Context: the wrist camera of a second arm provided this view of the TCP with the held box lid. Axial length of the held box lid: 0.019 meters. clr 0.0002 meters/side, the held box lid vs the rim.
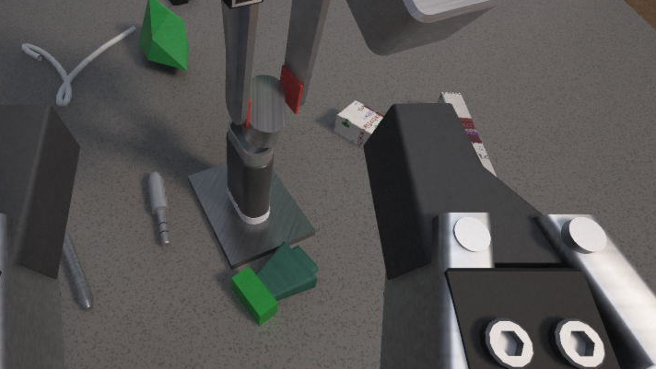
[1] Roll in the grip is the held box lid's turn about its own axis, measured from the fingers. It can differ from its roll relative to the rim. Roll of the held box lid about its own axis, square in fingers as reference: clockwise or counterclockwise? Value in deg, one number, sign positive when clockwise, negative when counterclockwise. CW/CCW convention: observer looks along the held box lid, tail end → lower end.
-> 26

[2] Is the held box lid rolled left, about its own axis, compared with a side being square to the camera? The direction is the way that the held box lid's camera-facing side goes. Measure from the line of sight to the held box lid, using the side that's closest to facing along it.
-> No

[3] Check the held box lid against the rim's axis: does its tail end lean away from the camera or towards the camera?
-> Towards

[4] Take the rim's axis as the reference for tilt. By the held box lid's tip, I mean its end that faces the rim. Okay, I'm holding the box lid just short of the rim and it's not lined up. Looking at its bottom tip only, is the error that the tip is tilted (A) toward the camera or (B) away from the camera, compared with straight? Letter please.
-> B

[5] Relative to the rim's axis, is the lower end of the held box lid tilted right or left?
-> Left

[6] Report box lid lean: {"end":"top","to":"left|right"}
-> {"end":"top","to":"right"}

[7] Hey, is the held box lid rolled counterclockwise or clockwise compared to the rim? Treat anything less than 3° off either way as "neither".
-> Clockwise

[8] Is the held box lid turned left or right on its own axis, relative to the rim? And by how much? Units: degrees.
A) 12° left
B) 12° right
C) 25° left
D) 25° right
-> C
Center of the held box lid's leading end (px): (260, 119)
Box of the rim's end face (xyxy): [227, 115, 272, 156]
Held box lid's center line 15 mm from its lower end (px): (265, 105)
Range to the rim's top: 29.1 cm
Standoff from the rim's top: 13 mm
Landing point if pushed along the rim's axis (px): (260, 133)
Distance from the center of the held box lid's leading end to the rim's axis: 7 mm
